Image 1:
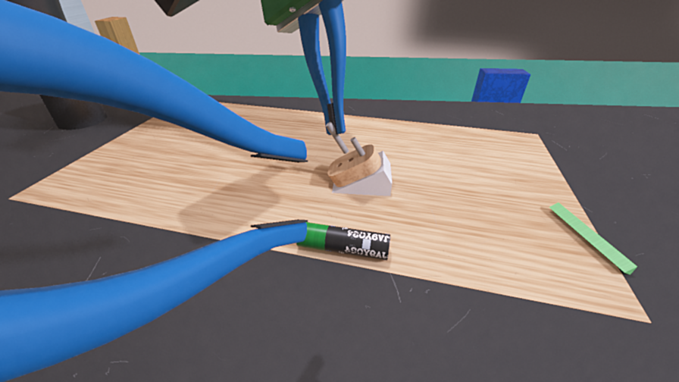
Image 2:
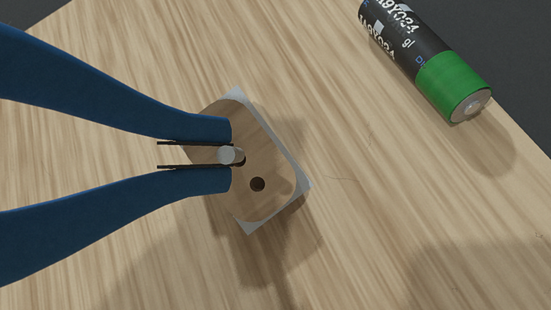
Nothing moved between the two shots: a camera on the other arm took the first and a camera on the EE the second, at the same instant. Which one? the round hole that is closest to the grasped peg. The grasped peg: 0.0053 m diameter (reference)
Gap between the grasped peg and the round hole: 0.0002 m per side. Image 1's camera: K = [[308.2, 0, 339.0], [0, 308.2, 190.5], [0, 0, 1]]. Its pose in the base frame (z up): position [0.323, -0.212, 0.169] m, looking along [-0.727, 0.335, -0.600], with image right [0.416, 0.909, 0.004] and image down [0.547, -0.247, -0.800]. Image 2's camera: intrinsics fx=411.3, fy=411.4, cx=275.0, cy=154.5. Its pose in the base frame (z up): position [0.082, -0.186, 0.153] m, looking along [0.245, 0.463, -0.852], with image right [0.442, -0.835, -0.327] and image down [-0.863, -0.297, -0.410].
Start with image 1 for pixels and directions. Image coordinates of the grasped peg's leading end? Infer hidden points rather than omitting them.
(346, 152)
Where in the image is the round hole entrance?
(350, 159)
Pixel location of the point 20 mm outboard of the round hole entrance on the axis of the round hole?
(339, 142)
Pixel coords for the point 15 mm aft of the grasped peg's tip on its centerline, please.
(337, 138)
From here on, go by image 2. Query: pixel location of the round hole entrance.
(238, 159)
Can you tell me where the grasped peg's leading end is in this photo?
(237, 155)
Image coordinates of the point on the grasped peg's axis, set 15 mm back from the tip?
(232, 155)
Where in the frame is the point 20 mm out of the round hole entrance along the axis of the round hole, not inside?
(231, 160)
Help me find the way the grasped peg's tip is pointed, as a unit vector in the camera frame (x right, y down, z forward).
[0.02, 0.00, 1.00]
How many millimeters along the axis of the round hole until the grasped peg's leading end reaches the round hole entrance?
9.5 mm
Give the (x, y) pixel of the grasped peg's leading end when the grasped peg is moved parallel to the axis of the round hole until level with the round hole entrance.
(240, 155)
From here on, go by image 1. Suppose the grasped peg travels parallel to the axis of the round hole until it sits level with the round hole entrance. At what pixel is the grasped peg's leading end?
(351, 160)
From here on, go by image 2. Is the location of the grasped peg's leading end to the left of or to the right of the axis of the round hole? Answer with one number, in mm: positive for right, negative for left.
0.6
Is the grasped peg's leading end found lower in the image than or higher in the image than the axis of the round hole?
Higher
